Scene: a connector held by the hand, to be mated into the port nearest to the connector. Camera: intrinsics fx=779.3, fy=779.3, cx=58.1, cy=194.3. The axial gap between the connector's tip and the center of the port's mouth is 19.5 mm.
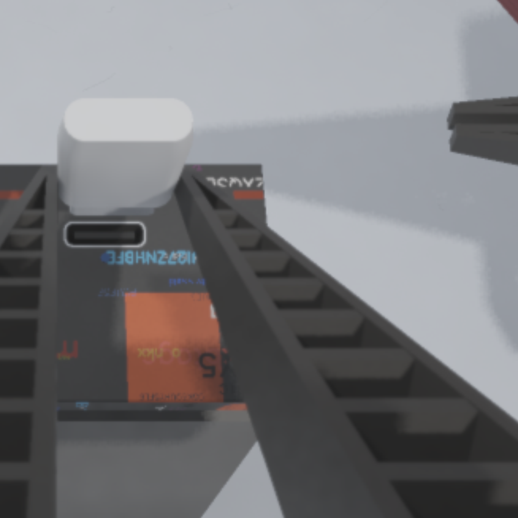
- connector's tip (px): x=111, y=204
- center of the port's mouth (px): x=104, y=234
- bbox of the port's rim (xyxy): [66, 223, 144, 245]
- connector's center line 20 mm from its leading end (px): x=119, y=165
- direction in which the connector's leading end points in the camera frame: [0.00, 0.34, 0.94]
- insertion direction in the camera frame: [0.00, 0.34, 0.94]
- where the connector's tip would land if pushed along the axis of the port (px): x=106, y=233
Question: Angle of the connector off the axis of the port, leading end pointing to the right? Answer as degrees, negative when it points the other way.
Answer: 0
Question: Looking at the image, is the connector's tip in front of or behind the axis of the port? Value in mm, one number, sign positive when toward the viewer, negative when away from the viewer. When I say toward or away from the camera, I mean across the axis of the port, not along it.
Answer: -0.1
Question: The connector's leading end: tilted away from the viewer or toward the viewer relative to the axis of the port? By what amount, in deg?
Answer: 0°
